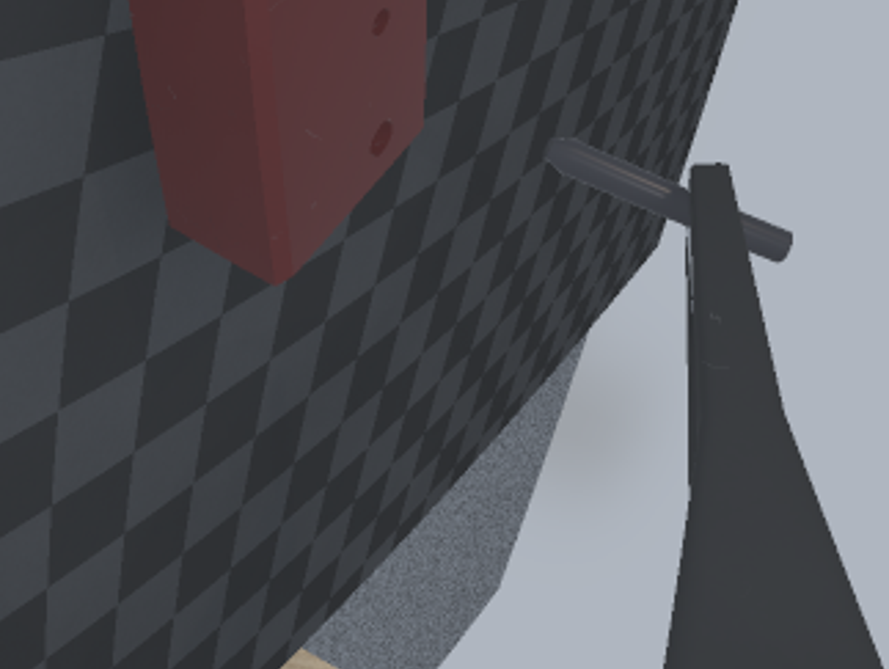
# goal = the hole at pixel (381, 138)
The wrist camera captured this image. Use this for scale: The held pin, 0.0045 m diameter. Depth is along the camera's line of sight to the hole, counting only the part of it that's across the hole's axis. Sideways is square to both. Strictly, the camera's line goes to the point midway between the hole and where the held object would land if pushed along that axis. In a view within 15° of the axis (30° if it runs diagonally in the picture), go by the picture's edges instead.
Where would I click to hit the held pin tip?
(548, 147)
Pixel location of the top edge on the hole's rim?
(390, 120)
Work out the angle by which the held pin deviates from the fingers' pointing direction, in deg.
85.2 deg
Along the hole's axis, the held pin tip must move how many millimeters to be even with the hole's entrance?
16 mm
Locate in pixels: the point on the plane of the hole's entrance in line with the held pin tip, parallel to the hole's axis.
(435, 99)
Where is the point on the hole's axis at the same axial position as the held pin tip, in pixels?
(501, 192)
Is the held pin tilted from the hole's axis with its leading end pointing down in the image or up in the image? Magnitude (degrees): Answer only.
Up, 1.1 deg
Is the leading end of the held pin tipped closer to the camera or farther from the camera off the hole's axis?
Closer
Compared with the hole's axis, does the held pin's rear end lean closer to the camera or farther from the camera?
Farther
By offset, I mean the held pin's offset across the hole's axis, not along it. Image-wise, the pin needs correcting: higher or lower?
Lower
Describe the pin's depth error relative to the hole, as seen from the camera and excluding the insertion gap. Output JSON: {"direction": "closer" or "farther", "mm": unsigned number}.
{"direction": "farther", "mm": 11}
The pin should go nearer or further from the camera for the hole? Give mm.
Nearer, 11 mm.
